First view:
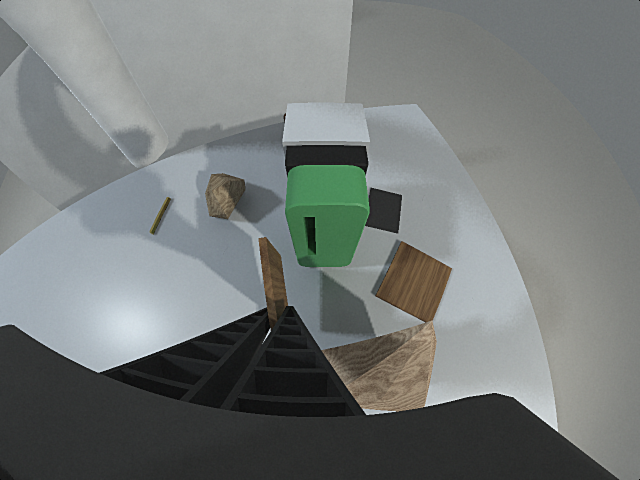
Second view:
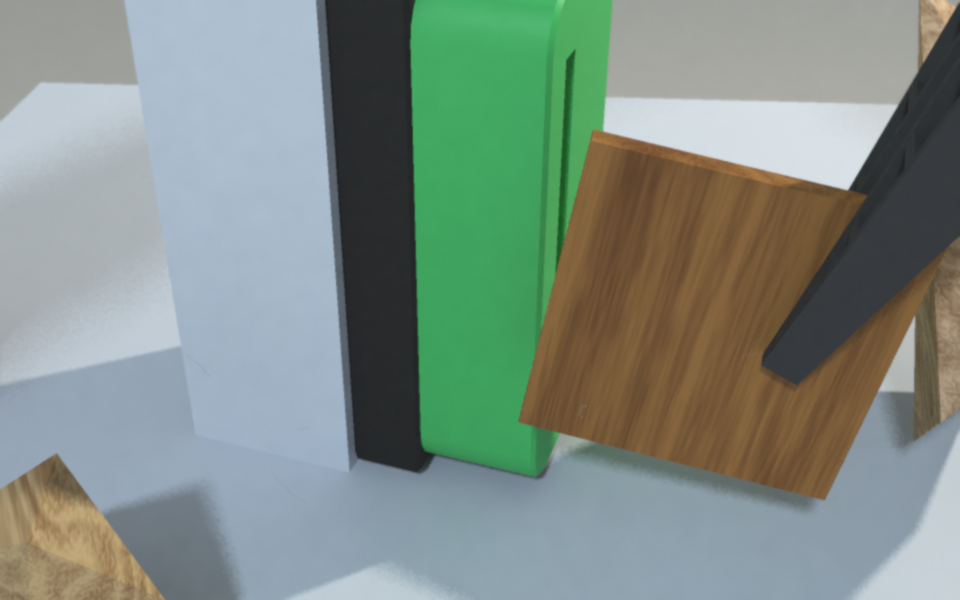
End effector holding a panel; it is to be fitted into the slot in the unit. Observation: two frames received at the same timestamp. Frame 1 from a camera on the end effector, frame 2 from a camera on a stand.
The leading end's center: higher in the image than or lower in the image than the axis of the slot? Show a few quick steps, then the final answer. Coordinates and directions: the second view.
Leading end at (552,286), slot at (562,207)
Gap along the axis ≈ 5.5 mm
Pushed straight in, it lands at (522,281)
Its miss has a component of 80.0 px down in the image
Scale that way ≈ 5.45 px/mm
Offset = 80.0 / 5.45 = 14.7 mm
Answer: Lower
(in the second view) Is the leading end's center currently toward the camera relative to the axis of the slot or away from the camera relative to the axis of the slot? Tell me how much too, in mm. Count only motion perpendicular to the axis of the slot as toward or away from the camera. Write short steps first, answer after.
The second view: leading end at (552,286), slot at (562,207)
The first view: leading end at (271,248), slot at (310,239)
Let g be the gap along the axis, d the offset away from the second view's camera, and s the offset downward in the second view
s ≈ 14.7 mm
In the second view it looks 0.6 mm out along the axis: 0.98 g + 0.22 d - 0.01 s = 0.6
In the first view it looks -25.9 mm across the axis (right is positive): 0.88 d - 0.47 s = -25.9
Solving: g = 5.6 mm, d = -21.6 mm
Answer: Toward, 21.6 mm
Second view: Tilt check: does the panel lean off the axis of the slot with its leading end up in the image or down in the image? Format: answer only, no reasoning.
Up
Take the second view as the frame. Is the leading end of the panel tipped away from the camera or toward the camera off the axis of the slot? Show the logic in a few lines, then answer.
If it were straight, the panel would be seen about 78° from end-on
It's seen about 91° from end-on
Its rear end leans 91 - 78 = 13° away from the camera, so its leading end points toward the camera
Answer: Toward
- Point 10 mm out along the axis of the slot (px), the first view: (310,253)
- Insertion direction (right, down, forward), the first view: [-0.01, -0.92, 0.39]
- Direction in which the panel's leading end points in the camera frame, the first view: [-0.16, -0.96, 0.23]
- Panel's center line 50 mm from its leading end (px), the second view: (836,357)
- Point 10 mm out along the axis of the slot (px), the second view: (613,215)
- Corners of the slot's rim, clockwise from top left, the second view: (575,48), (560,330), (551,346), (566,59)
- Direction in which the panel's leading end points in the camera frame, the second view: [-0.97, -0.24, 0.05]
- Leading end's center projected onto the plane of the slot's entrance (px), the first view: (272,240)
